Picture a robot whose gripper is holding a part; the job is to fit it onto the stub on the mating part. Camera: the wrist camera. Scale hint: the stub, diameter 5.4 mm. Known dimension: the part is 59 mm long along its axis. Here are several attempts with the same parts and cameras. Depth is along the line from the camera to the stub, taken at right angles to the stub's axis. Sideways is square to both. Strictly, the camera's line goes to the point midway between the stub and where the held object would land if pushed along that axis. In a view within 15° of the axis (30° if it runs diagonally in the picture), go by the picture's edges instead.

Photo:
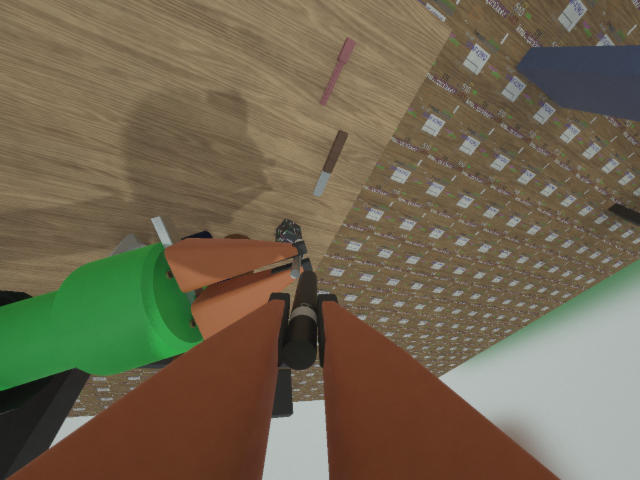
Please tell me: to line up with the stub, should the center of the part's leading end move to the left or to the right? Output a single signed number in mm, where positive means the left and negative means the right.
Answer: 7.5
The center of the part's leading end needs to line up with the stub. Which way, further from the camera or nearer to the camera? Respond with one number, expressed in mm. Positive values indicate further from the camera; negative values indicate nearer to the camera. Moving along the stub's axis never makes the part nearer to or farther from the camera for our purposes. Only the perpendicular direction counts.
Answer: -0.6
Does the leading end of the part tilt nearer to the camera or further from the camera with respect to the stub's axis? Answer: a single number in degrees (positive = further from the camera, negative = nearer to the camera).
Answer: 2
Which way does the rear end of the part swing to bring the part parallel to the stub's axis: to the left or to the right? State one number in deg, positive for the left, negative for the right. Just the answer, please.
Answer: -3
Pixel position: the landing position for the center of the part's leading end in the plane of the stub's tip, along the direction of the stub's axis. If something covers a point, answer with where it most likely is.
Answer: [308, 276]

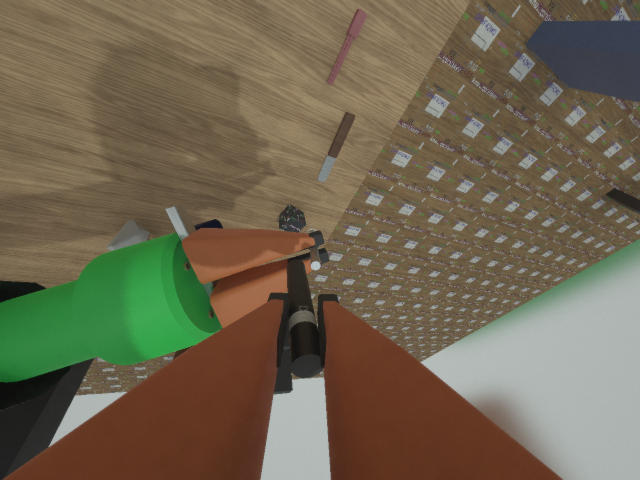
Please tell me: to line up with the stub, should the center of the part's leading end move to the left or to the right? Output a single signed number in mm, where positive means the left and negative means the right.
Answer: -10.9
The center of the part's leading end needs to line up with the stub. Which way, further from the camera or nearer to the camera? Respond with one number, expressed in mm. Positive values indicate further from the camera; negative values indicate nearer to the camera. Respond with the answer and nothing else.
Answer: 0.6
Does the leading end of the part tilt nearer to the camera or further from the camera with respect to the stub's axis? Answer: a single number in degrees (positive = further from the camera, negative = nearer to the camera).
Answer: -6
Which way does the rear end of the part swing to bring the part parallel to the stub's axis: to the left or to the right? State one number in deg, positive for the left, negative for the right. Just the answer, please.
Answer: 6
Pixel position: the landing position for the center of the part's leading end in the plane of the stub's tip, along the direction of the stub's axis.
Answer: [296, 265]

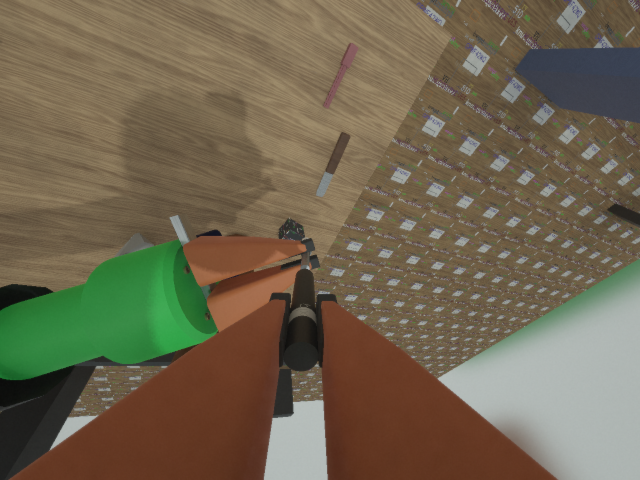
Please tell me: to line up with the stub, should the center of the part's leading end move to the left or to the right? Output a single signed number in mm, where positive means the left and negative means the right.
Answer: 0.0
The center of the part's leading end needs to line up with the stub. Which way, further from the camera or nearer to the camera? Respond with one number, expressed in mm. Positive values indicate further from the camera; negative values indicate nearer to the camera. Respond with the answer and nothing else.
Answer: 0.0
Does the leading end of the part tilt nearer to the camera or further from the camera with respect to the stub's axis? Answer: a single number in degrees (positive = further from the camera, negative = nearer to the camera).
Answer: 0
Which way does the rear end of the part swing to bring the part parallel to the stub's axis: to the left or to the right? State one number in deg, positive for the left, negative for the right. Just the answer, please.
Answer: 0
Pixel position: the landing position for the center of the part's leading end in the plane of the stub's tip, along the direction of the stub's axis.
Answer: [304, 269]

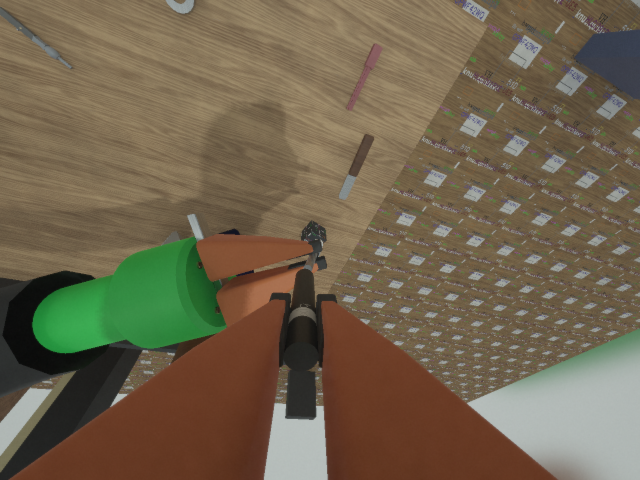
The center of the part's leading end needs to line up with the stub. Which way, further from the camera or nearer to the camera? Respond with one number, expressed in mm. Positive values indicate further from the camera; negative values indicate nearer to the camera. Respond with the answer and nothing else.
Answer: -0.1
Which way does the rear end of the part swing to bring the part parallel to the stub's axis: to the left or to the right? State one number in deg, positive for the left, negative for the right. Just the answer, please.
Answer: 8
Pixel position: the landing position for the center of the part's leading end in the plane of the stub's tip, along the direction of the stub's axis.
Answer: [307, 269]
